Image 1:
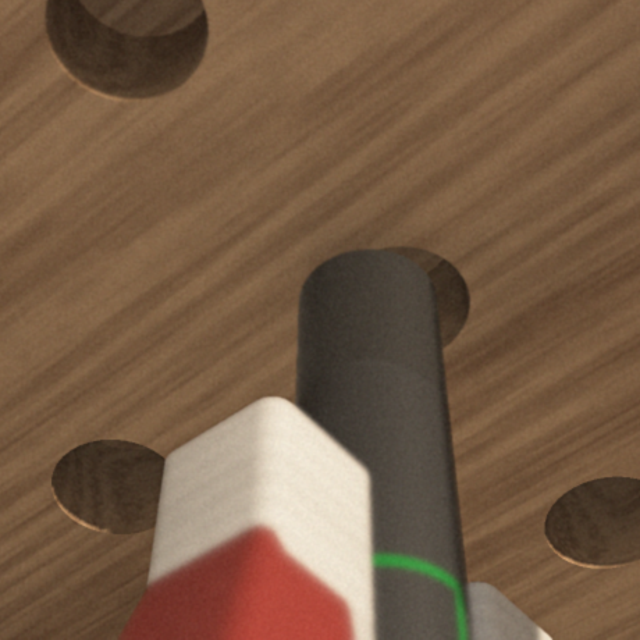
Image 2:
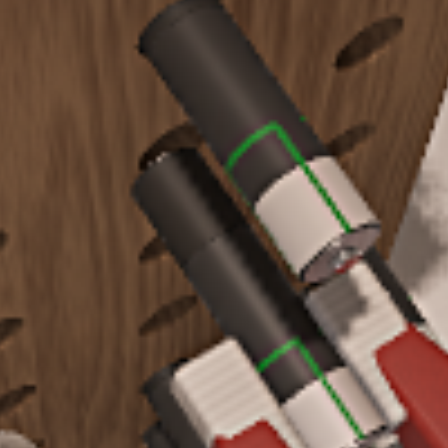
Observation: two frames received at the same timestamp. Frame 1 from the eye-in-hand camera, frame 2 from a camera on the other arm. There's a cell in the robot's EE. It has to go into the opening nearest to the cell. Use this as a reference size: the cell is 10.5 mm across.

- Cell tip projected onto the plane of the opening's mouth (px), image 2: (155, 159)
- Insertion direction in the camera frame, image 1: [0.02, -0.55, 0.84]
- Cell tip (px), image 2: (163, 170)
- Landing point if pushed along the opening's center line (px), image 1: (366, 287)
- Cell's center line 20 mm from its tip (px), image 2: (248, 294)
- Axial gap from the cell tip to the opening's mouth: 1.8 mm
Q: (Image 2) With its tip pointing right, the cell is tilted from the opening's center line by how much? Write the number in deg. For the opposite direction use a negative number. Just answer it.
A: -1
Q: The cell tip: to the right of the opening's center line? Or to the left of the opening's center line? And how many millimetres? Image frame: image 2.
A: 3.1 mm left
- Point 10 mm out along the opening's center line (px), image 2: (216, 206)
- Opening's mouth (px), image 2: (175, 146)
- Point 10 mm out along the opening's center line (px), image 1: (406, 389)
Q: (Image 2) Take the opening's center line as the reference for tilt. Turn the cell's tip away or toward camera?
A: away
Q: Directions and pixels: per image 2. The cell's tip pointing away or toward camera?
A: toward
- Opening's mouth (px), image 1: (397, 306)
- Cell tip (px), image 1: (367, 301)
